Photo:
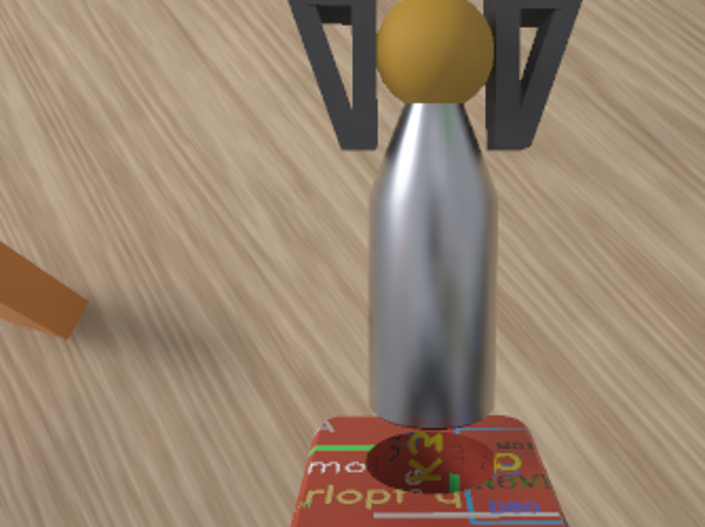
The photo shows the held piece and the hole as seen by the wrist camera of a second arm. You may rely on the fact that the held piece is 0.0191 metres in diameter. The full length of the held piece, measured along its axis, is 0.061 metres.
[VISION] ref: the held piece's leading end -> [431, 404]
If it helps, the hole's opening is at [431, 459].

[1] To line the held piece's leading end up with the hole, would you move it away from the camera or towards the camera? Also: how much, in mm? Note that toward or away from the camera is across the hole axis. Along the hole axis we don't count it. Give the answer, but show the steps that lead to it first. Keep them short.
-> Leading end at [431, 404], hole at [431, 459]
Gap along the axis ≈ 8.6 mm
Pushed straight in, it lands at [431, 458]
Its miss has a component of 1.3 px away from the camera
Scale that way ≈ 3.11 px/mm
Offset = 1.3 / 3.11 = 0.4 mm
So: 0.4 mm towards

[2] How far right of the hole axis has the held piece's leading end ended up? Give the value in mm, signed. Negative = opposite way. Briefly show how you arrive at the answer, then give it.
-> Leading end at [431, 404], hole at [431, 459]
Gap along the axis ≈ 8.6 mm
Pushed straight in, it lands at [431, 458]
Its miss has a component of 0.2 px left
Scale that way ≈ 6.57 px/mm
Offset = 0.2 / 6.57 = 0.0 mm
So: 0.0
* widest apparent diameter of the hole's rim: 132 px
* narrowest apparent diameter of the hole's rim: 63 px
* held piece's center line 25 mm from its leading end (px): [432, 241]
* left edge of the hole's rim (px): [365, 458]
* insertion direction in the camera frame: [-0.01, 0.99, 0.11]
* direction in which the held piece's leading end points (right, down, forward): [-0.01, 0.99, 0.11]
